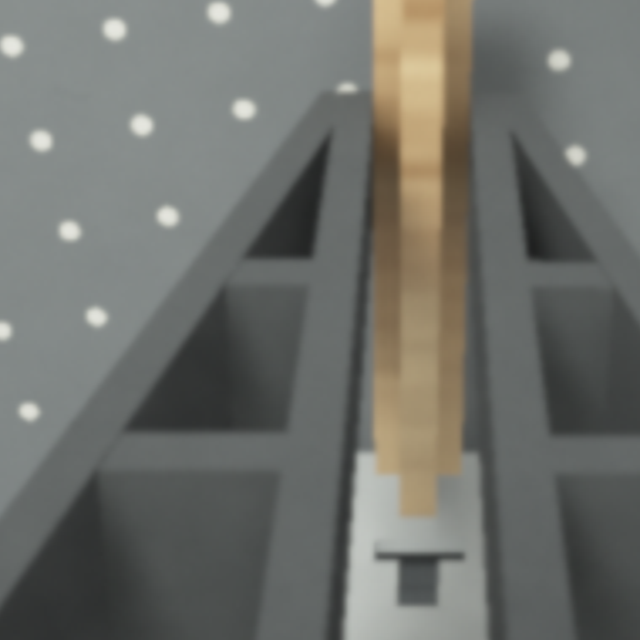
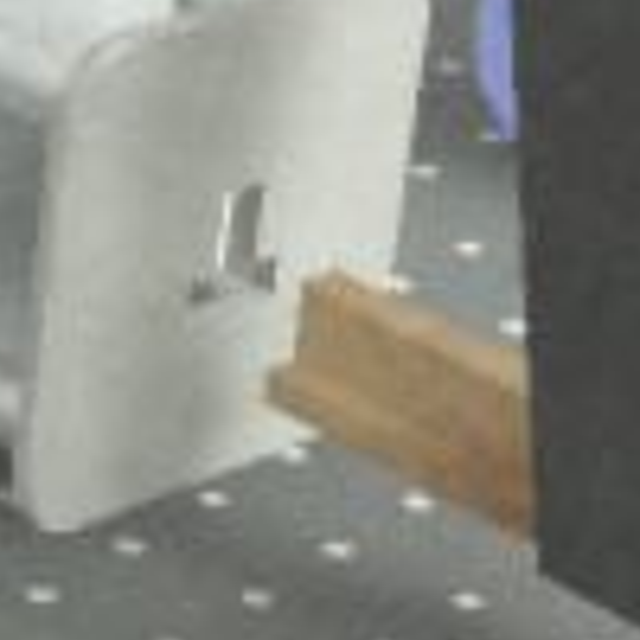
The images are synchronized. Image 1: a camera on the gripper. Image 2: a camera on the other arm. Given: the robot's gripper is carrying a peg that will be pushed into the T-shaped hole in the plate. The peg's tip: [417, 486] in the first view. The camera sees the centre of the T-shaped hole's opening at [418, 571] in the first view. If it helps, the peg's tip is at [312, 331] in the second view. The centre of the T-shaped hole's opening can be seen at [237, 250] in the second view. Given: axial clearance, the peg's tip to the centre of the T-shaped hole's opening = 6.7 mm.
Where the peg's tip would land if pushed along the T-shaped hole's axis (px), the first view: [420, 548]
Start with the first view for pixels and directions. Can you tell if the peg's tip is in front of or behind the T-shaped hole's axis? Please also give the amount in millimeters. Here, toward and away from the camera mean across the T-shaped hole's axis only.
Behind, 2.8 mm
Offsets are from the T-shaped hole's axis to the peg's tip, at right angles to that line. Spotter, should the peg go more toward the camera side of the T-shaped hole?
Yes
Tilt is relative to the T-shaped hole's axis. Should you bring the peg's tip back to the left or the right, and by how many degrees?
The right, 2°
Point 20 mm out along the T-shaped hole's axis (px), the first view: [410, 377]
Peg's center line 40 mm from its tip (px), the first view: [422, 62]
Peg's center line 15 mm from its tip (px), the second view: [494, 424]
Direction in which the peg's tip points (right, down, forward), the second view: [-0.70, -0.43, 0.57]
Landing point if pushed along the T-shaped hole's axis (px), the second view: [231, 292]
